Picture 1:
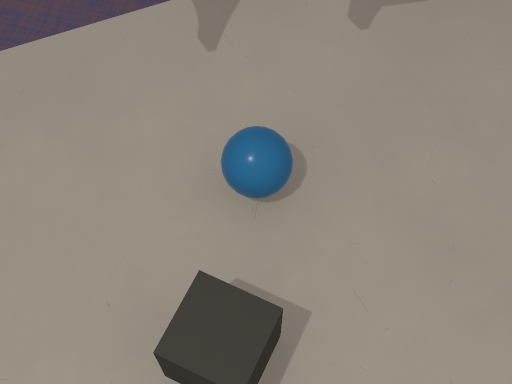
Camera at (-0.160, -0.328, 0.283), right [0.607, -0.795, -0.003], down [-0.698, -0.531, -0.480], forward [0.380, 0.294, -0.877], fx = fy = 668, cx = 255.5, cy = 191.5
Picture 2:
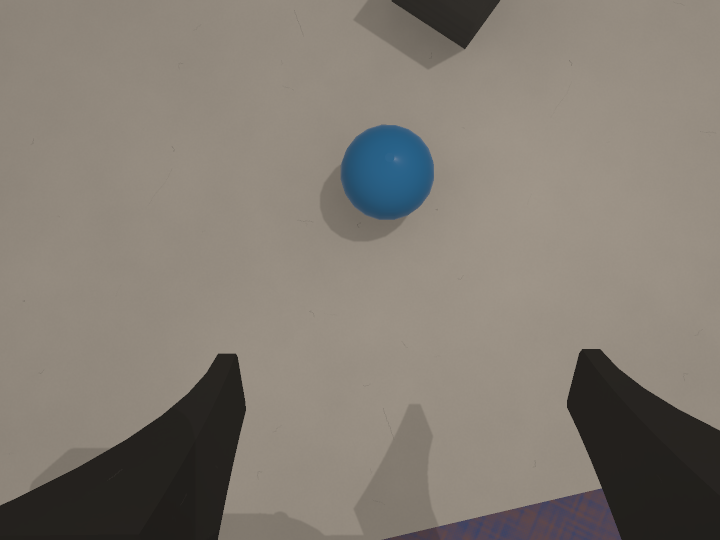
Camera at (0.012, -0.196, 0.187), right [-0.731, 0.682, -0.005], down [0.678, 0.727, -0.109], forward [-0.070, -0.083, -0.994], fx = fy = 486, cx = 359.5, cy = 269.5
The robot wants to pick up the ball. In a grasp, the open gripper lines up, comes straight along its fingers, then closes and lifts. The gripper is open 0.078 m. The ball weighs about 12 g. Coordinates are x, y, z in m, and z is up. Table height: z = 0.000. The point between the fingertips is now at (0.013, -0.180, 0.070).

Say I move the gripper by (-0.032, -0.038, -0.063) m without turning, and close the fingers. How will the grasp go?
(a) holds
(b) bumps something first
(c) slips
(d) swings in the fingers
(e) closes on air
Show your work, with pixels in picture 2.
Open fingertips: (281, 226) and (489, 223)
Their height above the table: 0.008 m
Way in: clear.
The fingers overlap it by 0.010 m from their tips.
They meet a corner or a slope.
That's too steep for friction to hold.
Answer: c
